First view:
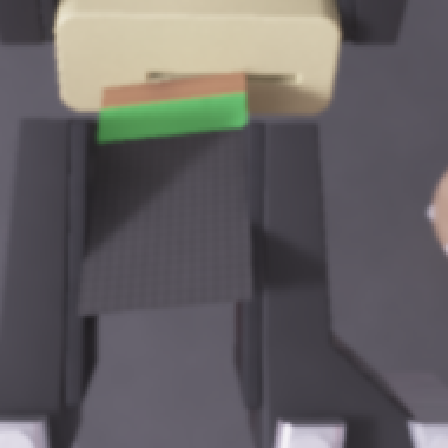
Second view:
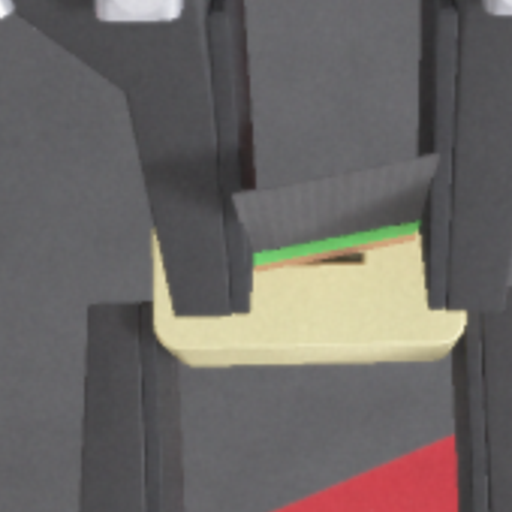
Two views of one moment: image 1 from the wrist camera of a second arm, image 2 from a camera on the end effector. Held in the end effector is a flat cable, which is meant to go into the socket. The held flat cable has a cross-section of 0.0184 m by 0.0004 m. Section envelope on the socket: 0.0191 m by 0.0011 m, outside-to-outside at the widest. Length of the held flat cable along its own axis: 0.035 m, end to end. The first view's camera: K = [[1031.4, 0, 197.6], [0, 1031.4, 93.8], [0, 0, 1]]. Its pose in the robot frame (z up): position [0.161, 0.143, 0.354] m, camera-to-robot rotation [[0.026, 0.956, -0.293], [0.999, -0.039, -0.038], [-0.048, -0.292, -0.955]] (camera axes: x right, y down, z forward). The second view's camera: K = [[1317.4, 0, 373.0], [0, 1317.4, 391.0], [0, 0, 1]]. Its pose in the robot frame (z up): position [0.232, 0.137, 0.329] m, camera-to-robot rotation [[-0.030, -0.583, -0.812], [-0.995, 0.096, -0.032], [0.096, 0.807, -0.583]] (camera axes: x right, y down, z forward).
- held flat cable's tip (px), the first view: [173, 80]
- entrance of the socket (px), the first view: [223, 78]
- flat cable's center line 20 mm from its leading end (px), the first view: [168, 197]
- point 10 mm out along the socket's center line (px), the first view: [224, 133]
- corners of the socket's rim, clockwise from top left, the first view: [148, 73], [298, 76], [297, 82], [148, 80]
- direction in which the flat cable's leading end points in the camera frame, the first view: [0.01, -0.68, 0.74]
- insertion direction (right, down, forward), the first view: [0.00, -0.68, 0.73]
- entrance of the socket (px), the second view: [278, 259]
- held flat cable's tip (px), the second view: [335, 255]
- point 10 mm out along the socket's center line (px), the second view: [274, 240]
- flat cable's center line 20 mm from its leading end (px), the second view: [335, 214]
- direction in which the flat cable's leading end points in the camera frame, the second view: [-0.03, 0.10, 0.99]
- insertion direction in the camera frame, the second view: [-0.02, 0.10, 0.99]
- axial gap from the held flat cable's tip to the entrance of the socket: 0.2 mm
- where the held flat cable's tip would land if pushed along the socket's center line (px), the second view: [335, 255]
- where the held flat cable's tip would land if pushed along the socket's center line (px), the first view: [173, 79]
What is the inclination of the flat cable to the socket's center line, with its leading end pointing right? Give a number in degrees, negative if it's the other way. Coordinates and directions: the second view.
-0.5
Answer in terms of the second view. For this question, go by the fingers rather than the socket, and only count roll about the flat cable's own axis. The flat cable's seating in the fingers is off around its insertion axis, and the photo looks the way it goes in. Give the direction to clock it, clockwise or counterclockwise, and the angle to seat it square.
clockwise, 10.6°
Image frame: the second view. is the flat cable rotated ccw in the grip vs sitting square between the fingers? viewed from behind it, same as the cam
yes
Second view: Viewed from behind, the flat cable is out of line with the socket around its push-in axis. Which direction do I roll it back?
Clockwise
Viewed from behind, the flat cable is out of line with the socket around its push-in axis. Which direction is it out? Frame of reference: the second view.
Counterclockwise
